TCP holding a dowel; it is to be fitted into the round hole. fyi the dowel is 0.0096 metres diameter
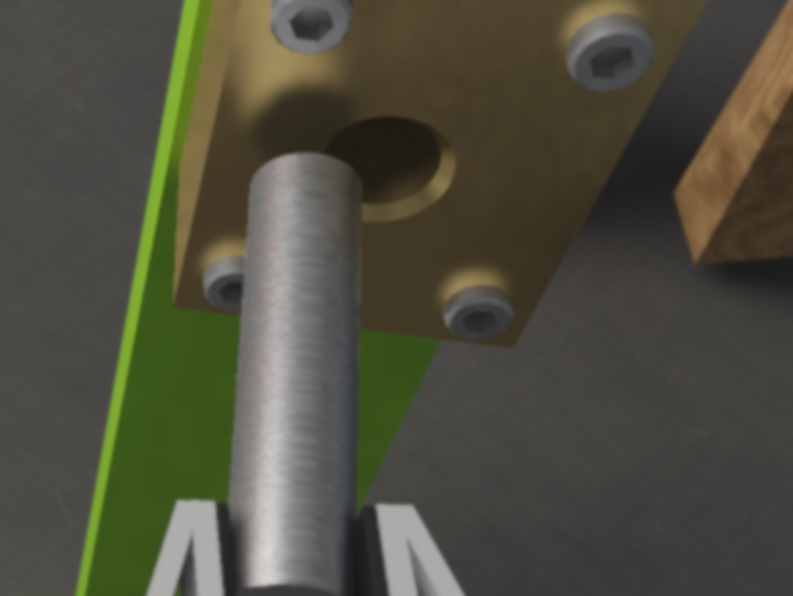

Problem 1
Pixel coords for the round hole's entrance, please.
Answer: (381, 171)
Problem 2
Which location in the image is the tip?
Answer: (305, 190)
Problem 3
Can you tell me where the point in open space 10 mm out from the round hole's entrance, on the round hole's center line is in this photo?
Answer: (387, 255)
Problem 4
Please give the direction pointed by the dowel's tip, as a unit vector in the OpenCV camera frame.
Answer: [0.10, -0.88, 0.47]
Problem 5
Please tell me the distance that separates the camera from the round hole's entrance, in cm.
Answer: 12.6 cm
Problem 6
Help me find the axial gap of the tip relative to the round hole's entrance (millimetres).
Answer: 4 mm
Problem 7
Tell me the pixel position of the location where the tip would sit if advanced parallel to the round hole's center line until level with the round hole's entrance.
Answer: (305, 157)
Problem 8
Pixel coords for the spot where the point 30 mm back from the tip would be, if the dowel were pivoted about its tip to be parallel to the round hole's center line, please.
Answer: (312, 482)
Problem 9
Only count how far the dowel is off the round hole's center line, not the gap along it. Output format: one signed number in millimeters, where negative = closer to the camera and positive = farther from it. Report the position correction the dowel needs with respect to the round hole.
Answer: 2
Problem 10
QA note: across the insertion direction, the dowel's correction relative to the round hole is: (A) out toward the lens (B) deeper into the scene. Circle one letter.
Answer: B
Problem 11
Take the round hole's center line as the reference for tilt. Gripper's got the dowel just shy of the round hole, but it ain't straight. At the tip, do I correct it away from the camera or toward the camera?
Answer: Away
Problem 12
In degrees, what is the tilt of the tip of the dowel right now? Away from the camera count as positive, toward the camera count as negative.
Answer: -6°
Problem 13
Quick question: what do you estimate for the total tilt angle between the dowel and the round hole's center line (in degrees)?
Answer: 7°
